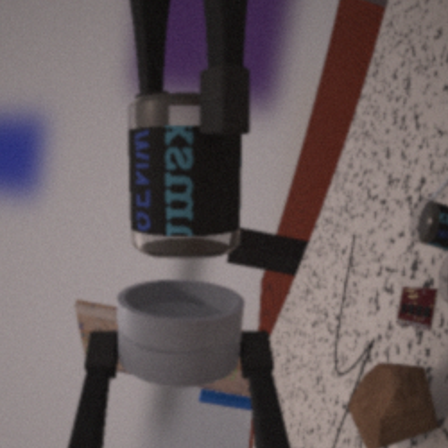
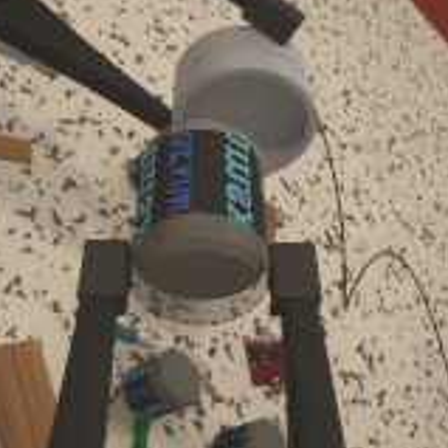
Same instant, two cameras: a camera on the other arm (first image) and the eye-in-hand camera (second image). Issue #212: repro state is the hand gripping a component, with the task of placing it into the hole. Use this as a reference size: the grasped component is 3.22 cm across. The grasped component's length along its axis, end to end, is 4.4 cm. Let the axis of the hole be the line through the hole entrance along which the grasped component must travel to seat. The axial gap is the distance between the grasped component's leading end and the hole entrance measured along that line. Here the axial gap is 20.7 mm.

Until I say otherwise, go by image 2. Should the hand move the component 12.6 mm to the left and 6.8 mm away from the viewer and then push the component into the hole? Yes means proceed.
No. That move goes the wrong way. Swing the component's back end 3° away from the viewer, pivoting on its leading end. Shift the component 12.6 mm to the right and 6.8 mm away from the viewer. Then push it straight in.
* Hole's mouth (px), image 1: (181, 297)
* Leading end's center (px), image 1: (185, 247)
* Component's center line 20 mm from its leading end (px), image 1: (185, 180)
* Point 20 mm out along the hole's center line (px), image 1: (183, 240)
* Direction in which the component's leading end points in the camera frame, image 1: [0.01, 0.93, 0.36]
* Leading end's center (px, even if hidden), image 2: (201, 160)
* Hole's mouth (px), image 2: (244, 127)
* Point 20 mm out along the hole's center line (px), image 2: (247, 174)
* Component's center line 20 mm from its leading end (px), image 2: (200, 213)
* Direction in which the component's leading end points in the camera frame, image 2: [0.02, -0.71, 0.70]
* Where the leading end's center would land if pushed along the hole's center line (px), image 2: (201, 110)
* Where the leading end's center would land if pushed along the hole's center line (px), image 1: (182, 312)
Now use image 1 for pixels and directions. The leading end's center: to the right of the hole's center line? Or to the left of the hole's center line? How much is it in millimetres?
0.7 mm right
